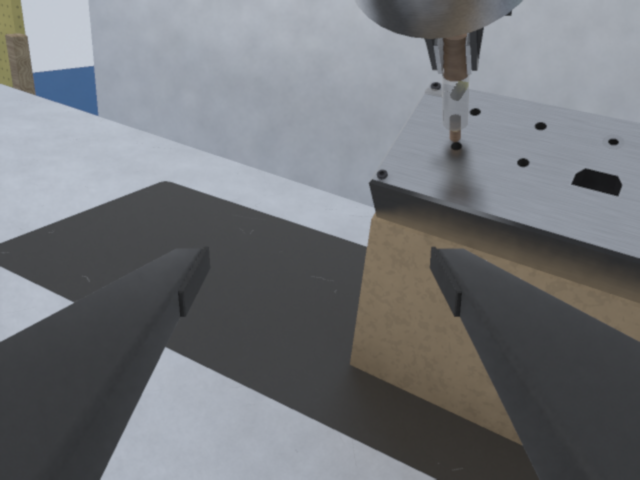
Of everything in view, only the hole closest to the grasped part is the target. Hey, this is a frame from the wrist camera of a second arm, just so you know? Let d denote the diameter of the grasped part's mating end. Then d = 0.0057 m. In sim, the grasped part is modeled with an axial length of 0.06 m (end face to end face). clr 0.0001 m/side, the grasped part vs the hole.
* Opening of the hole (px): (456, 146)
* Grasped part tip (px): (455, 138)
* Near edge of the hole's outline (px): (456, 150)
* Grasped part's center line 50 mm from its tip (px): (455, 52)
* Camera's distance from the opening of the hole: 29.7 cm
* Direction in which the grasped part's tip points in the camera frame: [0.18, 0.63, 0.76]
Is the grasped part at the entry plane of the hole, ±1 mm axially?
Yes
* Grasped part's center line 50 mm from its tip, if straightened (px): (452, 59)
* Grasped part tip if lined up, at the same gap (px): (456, 145)
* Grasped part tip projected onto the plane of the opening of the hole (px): (455, 139)
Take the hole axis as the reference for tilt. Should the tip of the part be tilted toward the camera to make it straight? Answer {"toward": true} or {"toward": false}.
{"toward": false}
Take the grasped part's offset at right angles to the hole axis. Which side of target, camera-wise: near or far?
Far.
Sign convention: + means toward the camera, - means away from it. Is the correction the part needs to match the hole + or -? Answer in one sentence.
The correction is +.
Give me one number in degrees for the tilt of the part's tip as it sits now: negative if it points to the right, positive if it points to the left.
+2°
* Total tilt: 6°
